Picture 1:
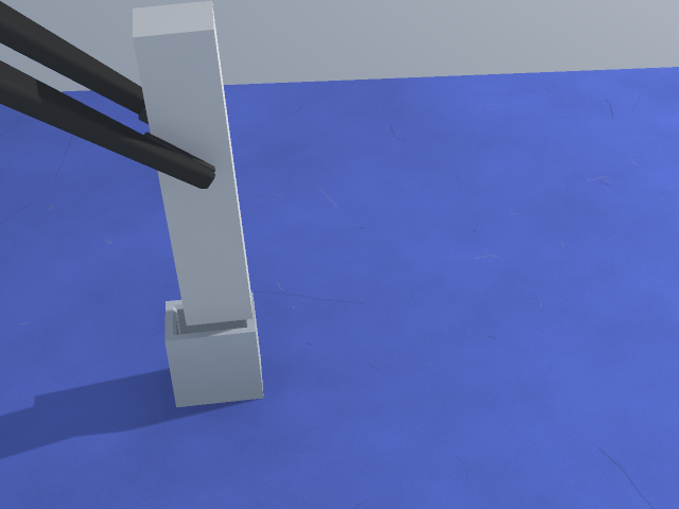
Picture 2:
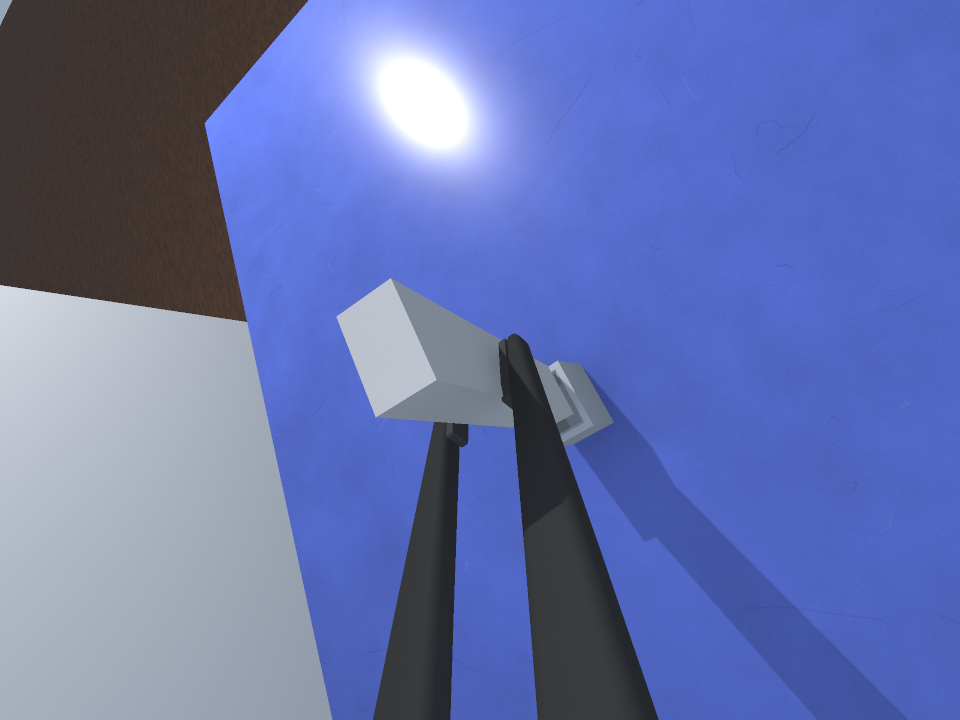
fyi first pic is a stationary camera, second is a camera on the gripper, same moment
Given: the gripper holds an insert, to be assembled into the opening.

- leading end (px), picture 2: x=546, y=397
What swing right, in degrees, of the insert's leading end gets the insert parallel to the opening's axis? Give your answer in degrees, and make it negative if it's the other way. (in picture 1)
-0.8
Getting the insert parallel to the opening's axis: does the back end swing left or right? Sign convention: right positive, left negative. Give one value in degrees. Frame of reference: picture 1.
0.8
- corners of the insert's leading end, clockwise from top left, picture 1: x=185, y=295, x=250, y=288, x=253, y=318, x=186, y=325
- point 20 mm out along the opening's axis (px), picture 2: x=531, y=405
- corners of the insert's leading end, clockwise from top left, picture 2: x=519, y=382, x=548, y=366, x=573, y=413, x=544, y=429
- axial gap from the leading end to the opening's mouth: 3.1 mm
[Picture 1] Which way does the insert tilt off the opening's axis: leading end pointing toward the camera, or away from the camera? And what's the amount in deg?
9.4 degrees away
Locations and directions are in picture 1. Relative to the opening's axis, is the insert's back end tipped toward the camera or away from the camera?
toward
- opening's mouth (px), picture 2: x=553, y=405
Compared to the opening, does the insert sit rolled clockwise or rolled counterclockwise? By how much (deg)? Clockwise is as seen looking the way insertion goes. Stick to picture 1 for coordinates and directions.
0.0 degrees
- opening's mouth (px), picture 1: x=209, y=316
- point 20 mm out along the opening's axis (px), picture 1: x=202, y=264
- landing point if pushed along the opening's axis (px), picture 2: x=549, y=397
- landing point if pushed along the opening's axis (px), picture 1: x=220, y=315
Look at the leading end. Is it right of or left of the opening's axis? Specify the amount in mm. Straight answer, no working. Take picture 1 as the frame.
3.3 mm right
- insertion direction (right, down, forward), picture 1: [0.06, 0.81, 0.58]
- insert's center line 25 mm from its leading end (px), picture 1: x=209, y=250
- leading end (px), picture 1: x=218, y=307
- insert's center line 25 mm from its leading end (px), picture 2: x=526, y=391
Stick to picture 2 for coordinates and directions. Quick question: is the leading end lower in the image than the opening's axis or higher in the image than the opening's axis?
higher
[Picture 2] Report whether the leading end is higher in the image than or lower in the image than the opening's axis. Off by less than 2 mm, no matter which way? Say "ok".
higher
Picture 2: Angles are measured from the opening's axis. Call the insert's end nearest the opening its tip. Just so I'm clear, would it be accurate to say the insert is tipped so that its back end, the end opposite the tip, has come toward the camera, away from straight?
Yes
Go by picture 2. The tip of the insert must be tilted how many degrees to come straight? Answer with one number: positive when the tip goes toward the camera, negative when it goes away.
+8.4°
